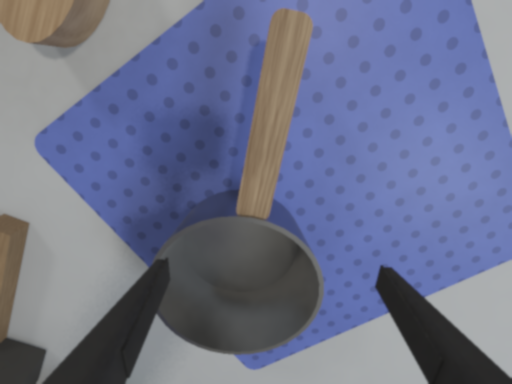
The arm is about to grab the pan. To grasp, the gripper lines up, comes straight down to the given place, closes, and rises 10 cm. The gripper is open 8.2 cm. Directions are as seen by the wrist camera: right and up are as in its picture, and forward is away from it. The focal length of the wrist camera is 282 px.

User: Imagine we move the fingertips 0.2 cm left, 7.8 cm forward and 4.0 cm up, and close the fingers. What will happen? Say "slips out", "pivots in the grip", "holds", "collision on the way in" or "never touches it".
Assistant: pivots in the grip
